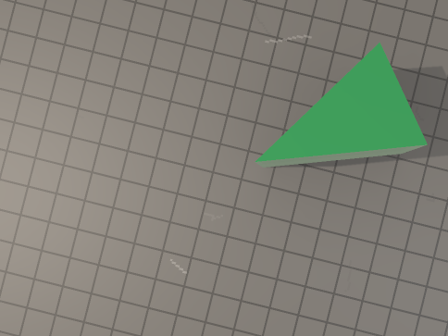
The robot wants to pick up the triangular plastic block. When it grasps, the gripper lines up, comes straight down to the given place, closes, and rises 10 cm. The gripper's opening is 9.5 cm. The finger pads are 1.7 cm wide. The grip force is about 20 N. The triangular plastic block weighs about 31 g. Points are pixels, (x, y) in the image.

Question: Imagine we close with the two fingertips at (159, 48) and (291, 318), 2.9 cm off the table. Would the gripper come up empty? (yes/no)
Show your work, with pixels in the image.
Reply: Way in: clear.
Between the pads: nothing. They close 0.4 cm to the side of it.
Answer: yes
